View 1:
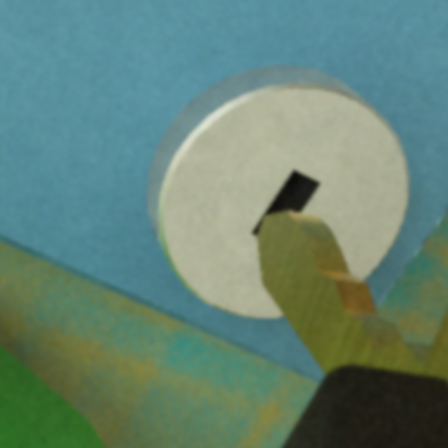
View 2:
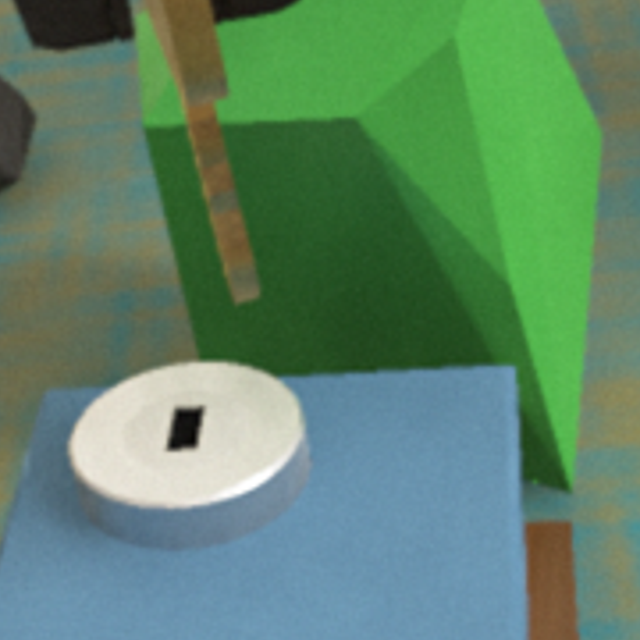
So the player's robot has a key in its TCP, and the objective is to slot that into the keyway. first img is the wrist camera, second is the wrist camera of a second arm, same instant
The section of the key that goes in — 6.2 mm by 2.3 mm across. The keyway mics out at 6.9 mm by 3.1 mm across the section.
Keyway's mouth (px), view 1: (285, 208)
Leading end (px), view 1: (275, 228)
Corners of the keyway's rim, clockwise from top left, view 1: (293, 168), (321, 182), (278, 247), (250, 233)
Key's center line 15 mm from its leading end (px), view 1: (361, 339)
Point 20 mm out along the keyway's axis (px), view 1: (368, 318)
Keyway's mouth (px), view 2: (185, 428)
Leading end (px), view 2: (245, 295)
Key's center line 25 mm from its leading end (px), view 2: (182, 38)
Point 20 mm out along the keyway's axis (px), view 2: (152, 249)
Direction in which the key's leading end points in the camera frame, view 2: [0.21, 0.78, 0.59]
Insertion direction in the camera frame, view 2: [0.13, 0.78, 0.61]
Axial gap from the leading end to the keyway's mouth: 15.8 mm
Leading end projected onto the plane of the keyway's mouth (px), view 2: (267, 436)
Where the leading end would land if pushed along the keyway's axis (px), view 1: (221, 152)
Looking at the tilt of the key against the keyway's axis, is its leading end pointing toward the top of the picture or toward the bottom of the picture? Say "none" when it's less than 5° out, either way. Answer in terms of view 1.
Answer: none
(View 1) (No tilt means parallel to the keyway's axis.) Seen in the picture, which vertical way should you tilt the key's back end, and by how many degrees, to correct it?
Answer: Up, 2°
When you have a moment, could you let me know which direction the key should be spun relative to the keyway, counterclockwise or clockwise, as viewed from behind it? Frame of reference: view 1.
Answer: Clockwise
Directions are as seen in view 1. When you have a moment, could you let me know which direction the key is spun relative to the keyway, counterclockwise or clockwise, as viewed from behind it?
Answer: Counterclockwise
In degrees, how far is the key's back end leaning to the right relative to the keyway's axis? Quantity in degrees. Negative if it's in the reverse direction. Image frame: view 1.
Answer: 4
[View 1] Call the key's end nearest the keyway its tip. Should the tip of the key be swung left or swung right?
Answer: It should be swung right.
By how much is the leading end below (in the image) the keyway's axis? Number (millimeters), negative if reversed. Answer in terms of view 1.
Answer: -5.5
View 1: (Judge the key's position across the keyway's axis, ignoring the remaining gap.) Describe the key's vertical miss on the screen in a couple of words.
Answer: Too far up
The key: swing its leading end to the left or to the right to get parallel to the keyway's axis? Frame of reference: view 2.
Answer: Left
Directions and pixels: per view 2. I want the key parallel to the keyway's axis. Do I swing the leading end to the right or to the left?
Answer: Left
